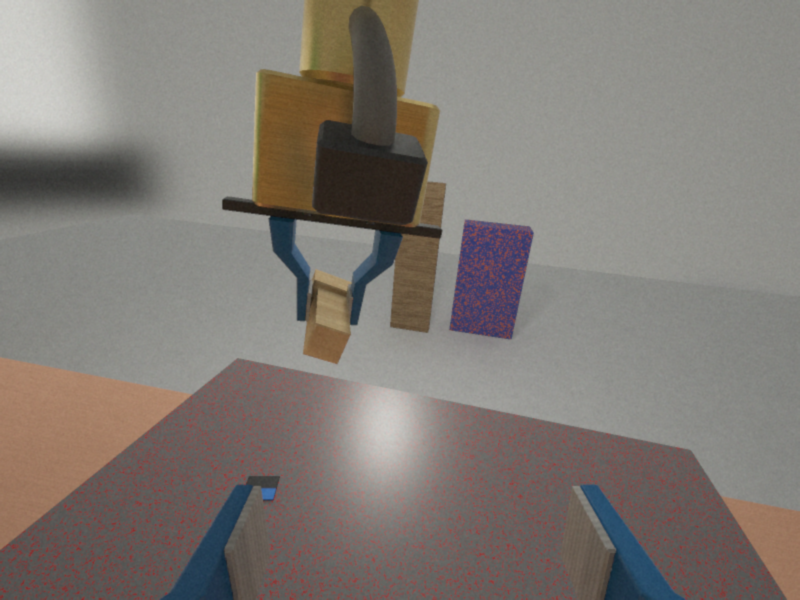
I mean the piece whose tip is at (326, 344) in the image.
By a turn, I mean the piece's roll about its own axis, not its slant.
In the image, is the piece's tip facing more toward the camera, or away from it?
Toward
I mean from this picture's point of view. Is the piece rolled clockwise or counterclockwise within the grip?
Clockwise
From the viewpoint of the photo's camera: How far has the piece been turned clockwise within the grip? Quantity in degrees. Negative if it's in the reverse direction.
15.1
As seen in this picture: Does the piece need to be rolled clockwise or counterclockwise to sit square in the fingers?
Counterclockwise
